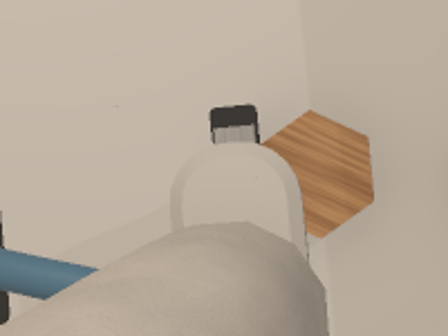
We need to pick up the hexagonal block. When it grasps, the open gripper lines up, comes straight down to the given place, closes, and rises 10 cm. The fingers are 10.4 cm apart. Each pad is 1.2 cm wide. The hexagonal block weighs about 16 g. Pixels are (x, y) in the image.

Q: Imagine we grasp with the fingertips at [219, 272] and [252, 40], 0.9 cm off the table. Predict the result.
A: The fingers miss it, and close on air.
